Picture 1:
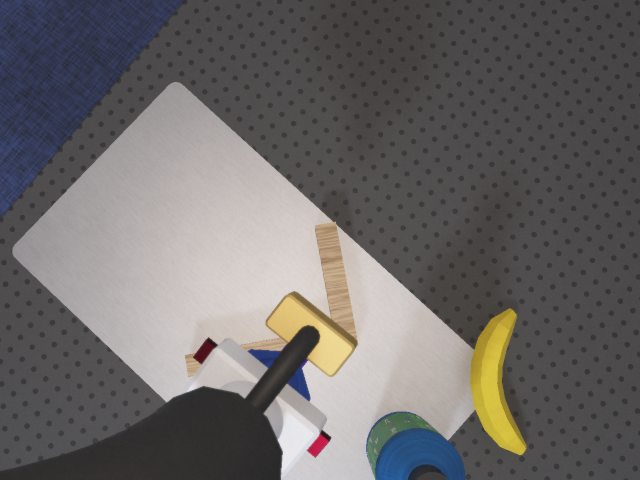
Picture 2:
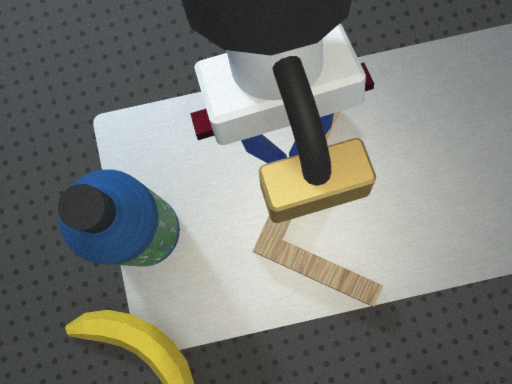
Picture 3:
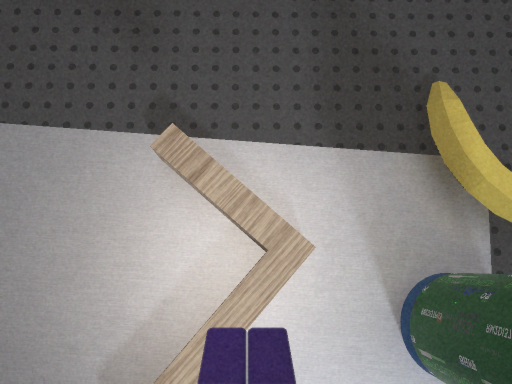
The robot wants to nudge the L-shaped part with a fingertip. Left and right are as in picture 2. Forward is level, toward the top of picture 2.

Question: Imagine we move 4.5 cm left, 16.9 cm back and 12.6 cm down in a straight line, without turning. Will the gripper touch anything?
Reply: No
